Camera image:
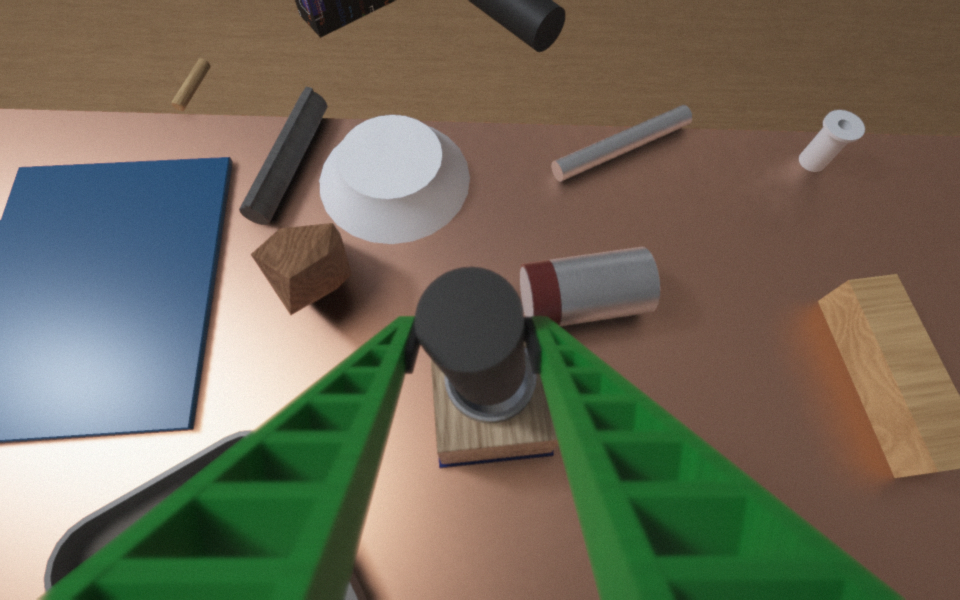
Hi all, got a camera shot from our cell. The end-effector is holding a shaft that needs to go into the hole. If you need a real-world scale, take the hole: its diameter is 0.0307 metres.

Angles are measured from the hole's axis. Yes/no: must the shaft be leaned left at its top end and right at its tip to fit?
no

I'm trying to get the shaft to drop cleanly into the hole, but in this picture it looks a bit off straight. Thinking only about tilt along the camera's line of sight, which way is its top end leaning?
Toward the camera

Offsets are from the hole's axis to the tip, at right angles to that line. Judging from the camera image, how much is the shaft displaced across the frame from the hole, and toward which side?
1 mm toward the left

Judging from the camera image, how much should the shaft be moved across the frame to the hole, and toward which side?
1 mm toward the right

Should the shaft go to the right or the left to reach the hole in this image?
The right
